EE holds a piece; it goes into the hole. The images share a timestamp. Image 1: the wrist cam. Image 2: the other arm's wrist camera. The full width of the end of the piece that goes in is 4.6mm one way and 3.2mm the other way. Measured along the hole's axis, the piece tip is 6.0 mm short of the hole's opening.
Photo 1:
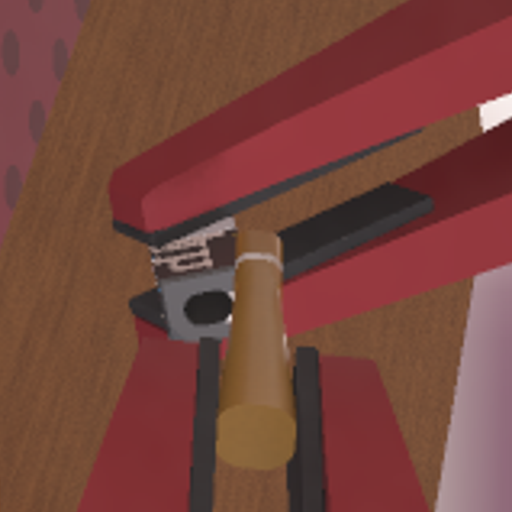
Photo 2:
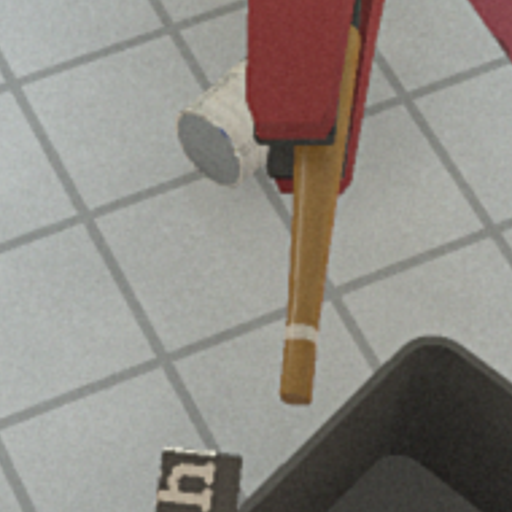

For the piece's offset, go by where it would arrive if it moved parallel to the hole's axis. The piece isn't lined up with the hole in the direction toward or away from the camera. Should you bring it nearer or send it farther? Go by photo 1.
Farther
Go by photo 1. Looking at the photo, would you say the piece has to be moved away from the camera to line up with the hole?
Yes
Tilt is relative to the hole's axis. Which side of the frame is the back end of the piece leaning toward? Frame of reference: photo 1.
Left
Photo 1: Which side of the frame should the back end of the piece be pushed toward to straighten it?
Right
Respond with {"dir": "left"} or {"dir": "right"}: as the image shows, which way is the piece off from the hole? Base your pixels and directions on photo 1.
{"dir": "right"}
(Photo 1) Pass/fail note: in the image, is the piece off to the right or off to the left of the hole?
Off to the right
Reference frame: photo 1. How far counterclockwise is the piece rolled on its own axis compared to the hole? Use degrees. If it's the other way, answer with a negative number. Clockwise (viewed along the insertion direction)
-15
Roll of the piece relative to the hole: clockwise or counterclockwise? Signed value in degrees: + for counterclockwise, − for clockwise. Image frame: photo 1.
-15
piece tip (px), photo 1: (258, 244)
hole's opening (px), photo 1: (208, 308)
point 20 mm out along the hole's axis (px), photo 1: (230, 393)
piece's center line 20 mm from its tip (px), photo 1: (257, 332)
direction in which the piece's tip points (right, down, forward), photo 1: [0.01, -0.43, 0.90]
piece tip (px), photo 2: (295, 399)
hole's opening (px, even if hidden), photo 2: (201, 454)
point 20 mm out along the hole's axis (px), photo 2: (222, 266)
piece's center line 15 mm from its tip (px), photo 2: (309, 259)
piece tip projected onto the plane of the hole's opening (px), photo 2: (289, 458)
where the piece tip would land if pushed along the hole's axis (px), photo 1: (251, 222)
